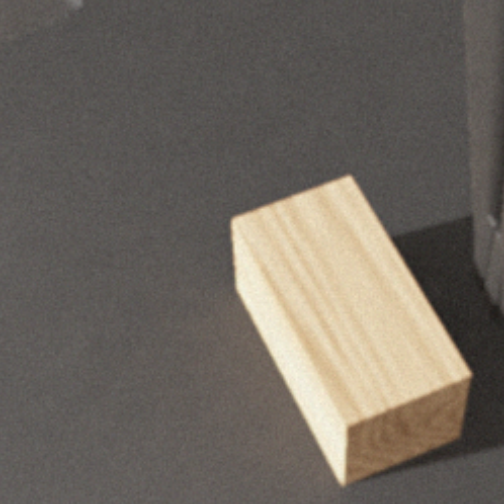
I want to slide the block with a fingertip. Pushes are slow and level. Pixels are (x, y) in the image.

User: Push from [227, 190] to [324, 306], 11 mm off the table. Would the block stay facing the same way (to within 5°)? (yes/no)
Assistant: yes
